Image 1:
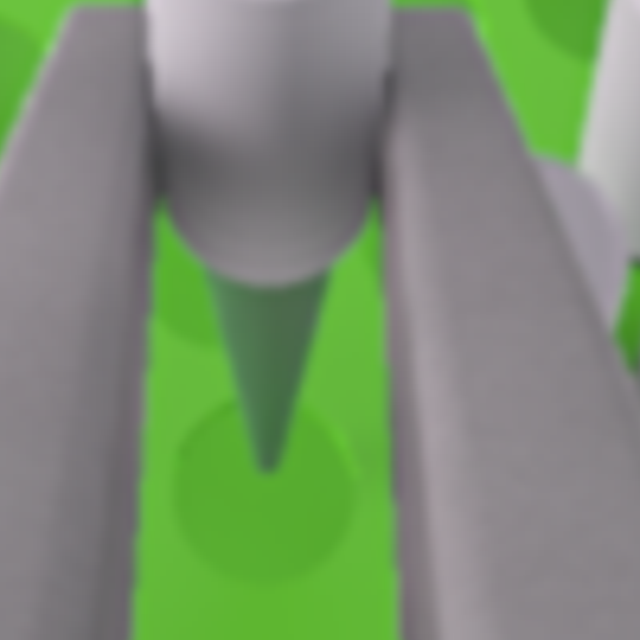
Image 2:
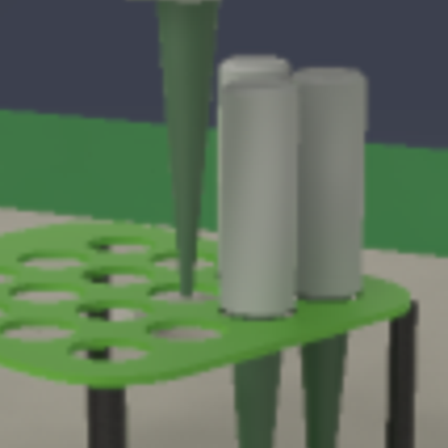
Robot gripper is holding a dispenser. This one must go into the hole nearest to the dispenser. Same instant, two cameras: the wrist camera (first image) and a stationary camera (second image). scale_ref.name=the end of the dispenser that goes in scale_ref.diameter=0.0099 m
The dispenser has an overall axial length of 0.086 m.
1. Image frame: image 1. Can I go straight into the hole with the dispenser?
Yes. It's lined up and straight, so slide it straight in.
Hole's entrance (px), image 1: (263, 488)
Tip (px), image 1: (267, 459)
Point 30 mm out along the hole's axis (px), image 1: (264, 336)
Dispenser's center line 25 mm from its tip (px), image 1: (268, 330)
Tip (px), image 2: (186, 296)
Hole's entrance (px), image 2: (186, 329)
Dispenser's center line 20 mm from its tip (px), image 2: (187, 174)
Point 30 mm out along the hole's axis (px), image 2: (187, 146)
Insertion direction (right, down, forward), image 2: [-0.01, 0.97, 0.24]
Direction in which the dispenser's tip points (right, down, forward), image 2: [-0.01, 0.97, 0.25]
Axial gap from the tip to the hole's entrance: 5.4 mm
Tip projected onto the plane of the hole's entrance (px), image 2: (186, 328)
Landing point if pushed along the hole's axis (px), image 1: (267, 484)
